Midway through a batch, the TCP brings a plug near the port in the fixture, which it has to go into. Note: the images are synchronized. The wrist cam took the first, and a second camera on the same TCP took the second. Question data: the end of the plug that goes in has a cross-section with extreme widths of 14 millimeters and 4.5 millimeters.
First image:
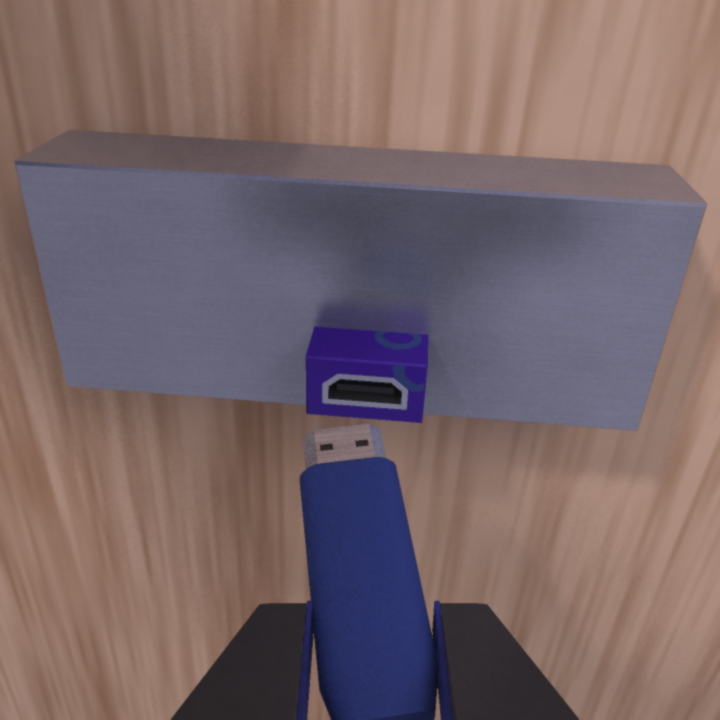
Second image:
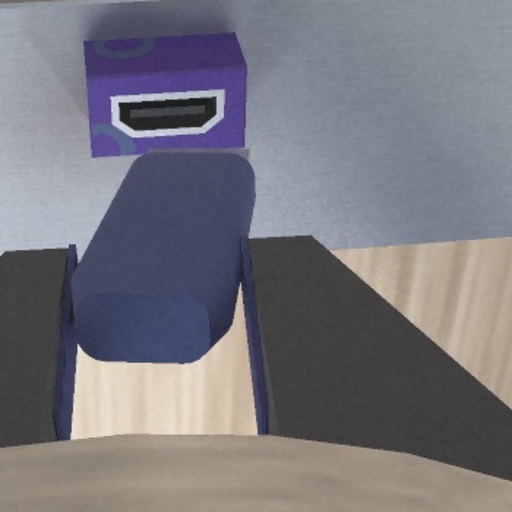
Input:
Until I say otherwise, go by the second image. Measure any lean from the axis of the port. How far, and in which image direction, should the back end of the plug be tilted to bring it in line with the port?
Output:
11° to the right

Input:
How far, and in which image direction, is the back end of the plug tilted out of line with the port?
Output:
11° to the left

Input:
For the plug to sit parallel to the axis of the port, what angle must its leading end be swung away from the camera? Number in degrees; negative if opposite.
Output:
-16

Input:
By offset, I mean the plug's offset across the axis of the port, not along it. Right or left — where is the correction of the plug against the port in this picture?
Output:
Left
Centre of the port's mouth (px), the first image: x=365, y=391
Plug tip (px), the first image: x=341, y=433
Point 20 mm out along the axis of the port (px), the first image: x=355, y=457
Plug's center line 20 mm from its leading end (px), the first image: x=356, y=532
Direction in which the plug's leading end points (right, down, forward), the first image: [-0.14, -0.71, 0.69]
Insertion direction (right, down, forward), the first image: [0.08, -0.52, 0.85]
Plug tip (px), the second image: x=200, y=163
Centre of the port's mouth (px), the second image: x=168, y=114
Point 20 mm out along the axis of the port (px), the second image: x=182, y=189
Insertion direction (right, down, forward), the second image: [-0.10, -0.57, 0.82]
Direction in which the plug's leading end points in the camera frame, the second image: [0.14, -0.36, 0.92]
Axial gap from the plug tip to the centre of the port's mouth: 13.9 mm
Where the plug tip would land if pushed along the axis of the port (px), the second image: x=188, y=113
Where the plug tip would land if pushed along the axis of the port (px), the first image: x=349, y=389

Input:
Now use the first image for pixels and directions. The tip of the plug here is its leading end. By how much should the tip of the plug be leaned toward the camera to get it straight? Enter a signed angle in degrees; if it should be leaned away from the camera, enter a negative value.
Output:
-12°

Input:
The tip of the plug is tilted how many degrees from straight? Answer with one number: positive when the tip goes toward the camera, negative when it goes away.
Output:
+12°
